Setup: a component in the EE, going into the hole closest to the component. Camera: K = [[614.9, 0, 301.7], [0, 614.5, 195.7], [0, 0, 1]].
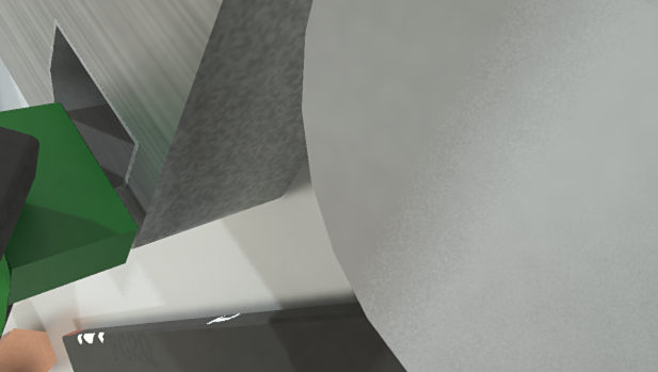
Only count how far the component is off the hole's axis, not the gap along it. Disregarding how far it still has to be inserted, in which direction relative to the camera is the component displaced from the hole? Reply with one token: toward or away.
toward
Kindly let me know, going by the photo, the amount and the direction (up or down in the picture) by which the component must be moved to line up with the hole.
Up, 9 mm
